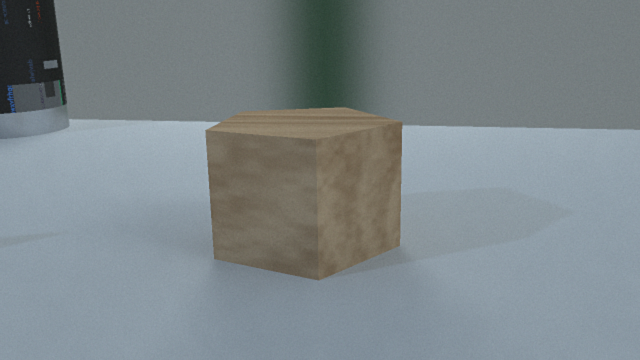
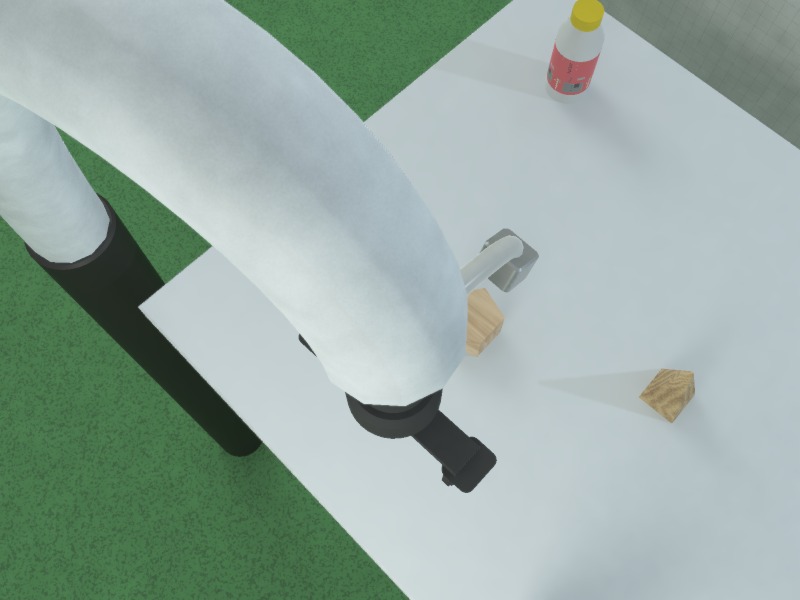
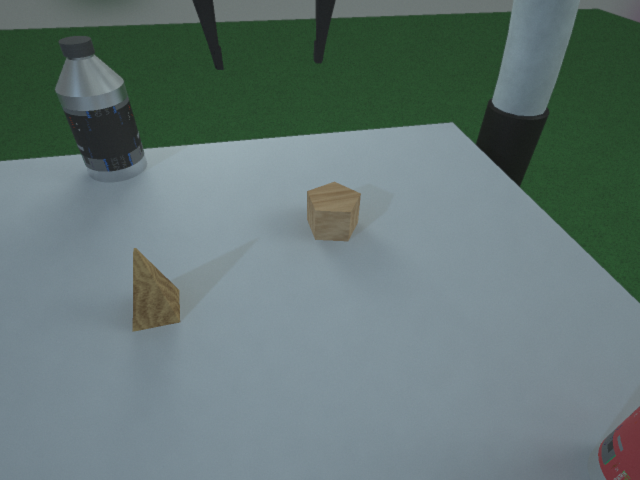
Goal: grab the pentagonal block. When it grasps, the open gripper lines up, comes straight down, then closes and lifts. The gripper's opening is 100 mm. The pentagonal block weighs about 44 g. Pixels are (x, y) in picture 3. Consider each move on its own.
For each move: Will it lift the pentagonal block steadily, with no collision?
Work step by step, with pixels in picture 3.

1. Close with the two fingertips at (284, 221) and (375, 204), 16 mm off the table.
Way in: clear.
The fingers overlap it by 22 mm from their tips.
Width at the pads: 51 mm
Once gripped, the pads press on it about 20° from head-on.
Weight: about 44 g
Center of mass: (333, 212), 3 mm horizontally from the middle of where it's gripped
The pads can hold that.
Answer: Yes

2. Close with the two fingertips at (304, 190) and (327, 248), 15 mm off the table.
Way in: clear.
The fingers overlap it by 22 mm from their tips.
Width at the pads: 38 mm
Once gripped, the pads press on it about 20° from head-on.
Weight: about 44 g
Center of mass: (333, 212), 19 mm horizontally from the middle of where it's gripped
The pads can hold that.
Answer: Yes
